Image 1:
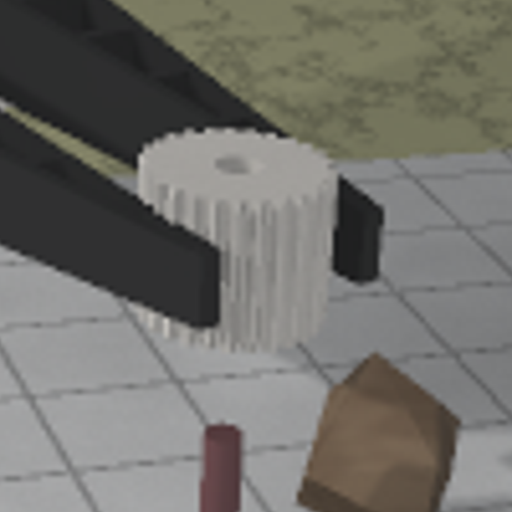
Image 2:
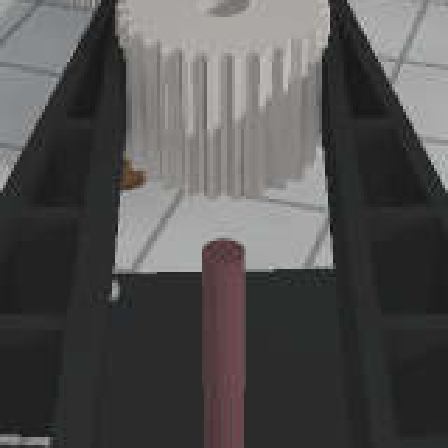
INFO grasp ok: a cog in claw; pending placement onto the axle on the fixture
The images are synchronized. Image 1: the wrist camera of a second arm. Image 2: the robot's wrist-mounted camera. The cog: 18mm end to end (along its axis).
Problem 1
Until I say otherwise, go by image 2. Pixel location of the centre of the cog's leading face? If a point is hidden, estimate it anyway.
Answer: (223,140)
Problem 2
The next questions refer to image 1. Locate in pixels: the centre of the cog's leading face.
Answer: (230,311)
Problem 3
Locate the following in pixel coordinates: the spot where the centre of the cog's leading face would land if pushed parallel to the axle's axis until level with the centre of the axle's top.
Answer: (223,432)
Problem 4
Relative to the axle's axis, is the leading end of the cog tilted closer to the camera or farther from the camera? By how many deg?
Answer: 0 degrees
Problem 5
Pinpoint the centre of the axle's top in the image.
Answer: (223,433)
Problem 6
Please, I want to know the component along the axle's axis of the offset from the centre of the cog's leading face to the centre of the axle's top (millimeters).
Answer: 16 mm
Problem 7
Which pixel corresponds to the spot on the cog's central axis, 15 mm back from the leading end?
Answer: (237,190)
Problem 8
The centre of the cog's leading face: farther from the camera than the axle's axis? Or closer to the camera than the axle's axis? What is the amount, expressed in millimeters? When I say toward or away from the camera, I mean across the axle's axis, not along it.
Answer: 0 mm
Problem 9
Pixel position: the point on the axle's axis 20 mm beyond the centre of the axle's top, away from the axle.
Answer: (232,282)
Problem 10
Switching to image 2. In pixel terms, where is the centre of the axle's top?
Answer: (223,251)
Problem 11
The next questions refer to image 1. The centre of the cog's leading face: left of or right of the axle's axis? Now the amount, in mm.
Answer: 0 mm
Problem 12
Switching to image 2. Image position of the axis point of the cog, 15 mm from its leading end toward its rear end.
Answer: (223,27)
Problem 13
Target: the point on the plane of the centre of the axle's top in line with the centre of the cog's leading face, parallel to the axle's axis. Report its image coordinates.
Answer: (223,252)
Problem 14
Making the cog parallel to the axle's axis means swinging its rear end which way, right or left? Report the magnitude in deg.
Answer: 0 degrees
